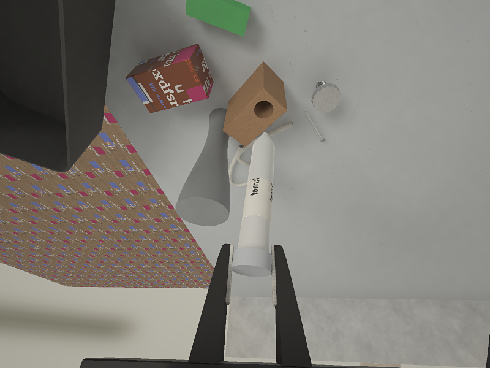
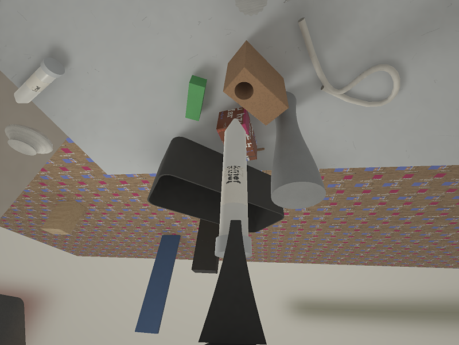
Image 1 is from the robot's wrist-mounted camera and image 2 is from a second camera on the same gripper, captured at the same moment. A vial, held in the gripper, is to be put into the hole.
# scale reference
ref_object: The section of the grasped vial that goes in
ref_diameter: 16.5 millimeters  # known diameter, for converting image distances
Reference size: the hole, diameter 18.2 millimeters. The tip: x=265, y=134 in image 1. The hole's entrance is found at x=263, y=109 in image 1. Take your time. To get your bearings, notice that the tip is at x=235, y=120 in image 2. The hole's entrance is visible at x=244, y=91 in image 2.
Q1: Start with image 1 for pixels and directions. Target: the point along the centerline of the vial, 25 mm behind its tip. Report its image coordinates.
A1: x=262, y=157

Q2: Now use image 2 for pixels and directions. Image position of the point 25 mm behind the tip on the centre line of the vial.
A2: x=235, y=143

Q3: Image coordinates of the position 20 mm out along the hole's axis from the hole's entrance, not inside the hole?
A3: x=243, y=103

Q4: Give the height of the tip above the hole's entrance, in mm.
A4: 44.8

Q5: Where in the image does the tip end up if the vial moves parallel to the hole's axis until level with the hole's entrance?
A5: x=238, y=90

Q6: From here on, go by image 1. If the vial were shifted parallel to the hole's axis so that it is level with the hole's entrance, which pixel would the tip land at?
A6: x=264, y=104

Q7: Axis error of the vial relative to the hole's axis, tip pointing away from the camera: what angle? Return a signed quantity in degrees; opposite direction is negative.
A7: -2

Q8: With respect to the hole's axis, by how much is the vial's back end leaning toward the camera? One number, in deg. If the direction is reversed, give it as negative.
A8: -2

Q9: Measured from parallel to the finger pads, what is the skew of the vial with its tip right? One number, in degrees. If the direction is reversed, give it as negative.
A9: 5

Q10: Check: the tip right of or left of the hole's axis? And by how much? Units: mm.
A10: 0.9 mm right

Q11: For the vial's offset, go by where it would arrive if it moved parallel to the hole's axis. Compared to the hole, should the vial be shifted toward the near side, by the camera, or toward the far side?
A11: Toward the far side, 5.6 mm.

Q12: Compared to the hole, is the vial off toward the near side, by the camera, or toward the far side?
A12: Toward the near side, 5.6 mm.

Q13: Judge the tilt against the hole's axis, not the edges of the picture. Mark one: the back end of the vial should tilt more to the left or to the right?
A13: right

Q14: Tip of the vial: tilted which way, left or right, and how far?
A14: 4° to the right
